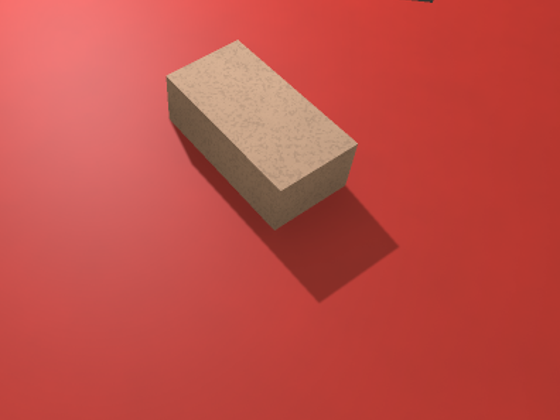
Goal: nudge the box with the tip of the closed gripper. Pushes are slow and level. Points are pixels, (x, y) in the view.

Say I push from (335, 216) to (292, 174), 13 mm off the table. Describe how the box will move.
It slides along with almost no turn.
